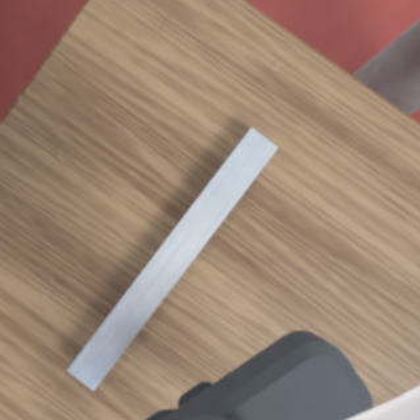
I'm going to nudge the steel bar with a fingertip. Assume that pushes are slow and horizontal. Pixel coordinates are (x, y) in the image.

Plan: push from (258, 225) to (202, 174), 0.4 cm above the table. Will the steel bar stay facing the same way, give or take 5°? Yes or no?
No
